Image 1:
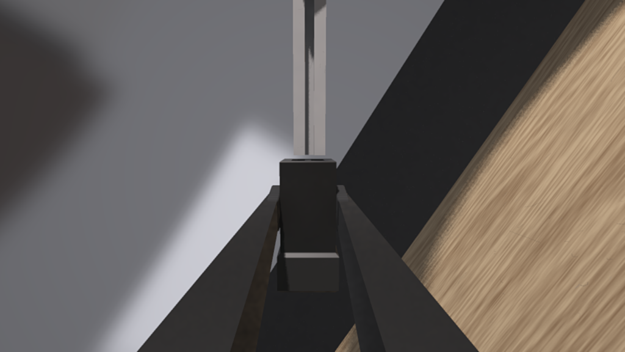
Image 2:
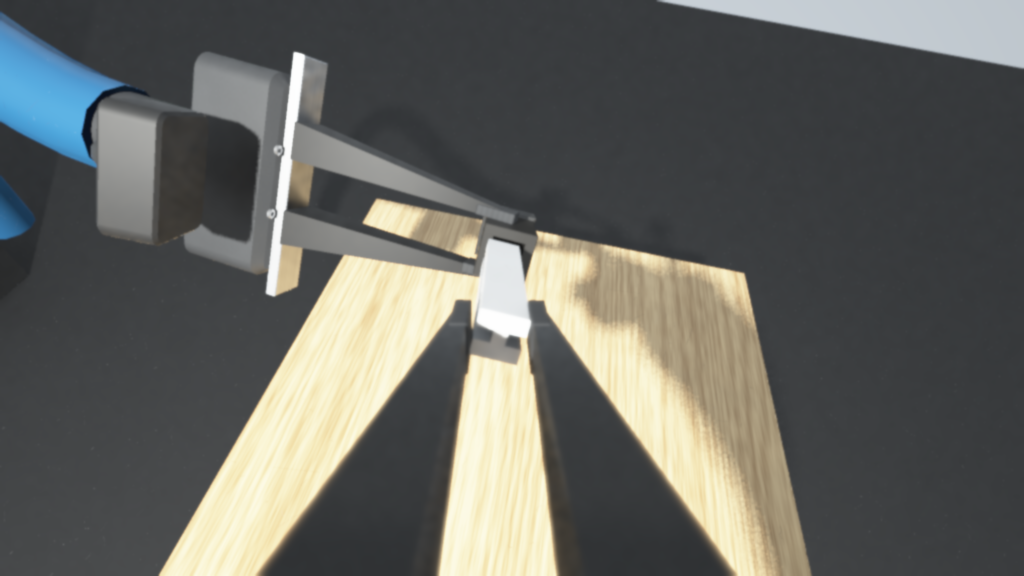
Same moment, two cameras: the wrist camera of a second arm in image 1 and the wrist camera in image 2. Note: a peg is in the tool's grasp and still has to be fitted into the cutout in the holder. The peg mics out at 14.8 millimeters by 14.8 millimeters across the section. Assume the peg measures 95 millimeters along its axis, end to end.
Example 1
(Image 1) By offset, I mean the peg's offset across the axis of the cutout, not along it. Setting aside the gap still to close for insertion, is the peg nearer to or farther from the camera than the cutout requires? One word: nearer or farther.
nearer
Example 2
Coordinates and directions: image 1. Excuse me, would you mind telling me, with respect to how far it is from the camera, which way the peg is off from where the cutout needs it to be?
Too near the camera
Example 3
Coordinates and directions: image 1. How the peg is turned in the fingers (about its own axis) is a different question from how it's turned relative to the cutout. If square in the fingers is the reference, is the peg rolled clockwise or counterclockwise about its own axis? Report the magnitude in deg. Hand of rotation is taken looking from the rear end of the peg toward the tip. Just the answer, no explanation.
clockwise, 14°
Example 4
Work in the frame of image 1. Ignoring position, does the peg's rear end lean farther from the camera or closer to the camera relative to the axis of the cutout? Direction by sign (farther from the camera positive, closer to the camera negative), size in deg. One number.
0
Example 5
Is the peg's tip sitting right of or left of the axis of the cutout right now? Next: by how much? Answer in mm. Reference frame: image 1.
right, 1 mm
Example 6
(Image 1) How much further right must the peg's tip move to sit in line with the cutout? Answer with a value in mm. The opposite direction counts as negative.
-1
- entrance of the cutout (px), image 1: [307, 159]
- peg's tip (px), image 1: [309, 154]
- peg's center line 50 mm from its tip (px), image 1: [309, 49]
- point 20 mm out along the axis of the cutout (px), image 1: [307, 119]
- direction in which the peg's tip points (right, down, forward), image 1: [0.00, 0.99, 0.11]
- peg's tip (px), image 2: [499, 257]
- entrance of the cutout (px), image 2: [505, 255]
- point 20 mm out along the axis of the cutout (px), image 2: [505, 266]
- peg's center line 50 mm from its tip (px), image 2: [499, 289]
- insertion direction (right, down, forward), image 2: [-0.01, -0.31, 0.95]
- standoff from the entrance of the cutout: 3 mm
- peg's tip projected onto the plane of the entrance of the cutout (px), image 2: [499, 255]
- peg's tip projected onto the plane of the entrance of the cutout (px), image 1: [309, 160]
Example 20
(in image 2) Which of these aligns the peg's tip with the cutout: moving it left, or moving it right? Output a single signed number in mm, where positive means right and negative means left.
+3
